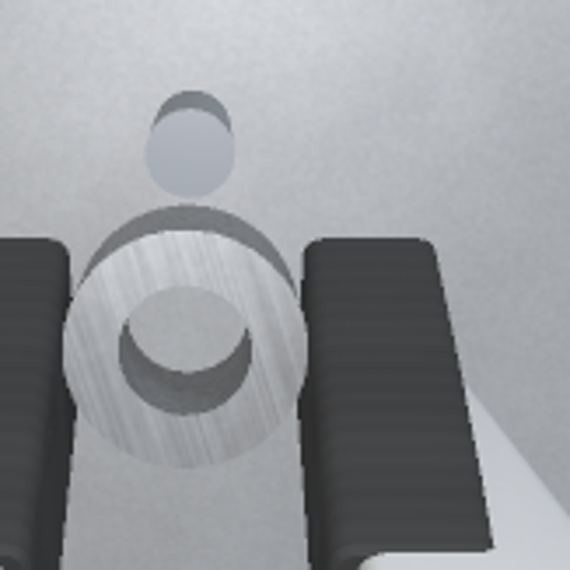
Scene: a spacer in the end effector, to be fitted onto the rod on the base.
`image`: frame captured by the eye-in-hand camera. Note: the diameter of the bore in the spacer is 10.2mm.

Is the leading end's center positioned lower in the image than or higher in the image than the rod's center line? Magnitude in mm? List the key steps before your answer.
Leading end at [187, 313], rod at [190, 154]
Gap along the axis ≈ 2.2 mm
Pushed straight on, it lands at [187, 307]
Its miss has a component of 153.6 px down in the image
Scale that way ≈ 11.57 px/mm
Offset = 153.6 / 11.57 = 13.3 mm
=> 13.3 mm lower
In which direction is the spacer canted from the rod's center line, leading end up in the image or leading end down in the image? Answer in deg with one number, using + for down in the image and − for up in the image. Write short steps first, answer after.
Leading end at [187, 313]
10 mm back along its center line: [185, 343]
If it were straight, that would be at [185, 343]
The difference has a component of 0.0 px down in the image
At about 12.51 px/mm, that's 0.0 / 12.51 = 0.0 mm
Its rear end leans asin(0.0 / 10) = 0° that way
=> 0
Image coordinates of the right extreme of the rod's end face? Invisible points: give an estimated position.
[234, 154]
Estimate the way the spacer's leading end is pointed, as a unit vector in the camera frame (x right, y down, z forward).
[0.00, -0.19, 0.98]
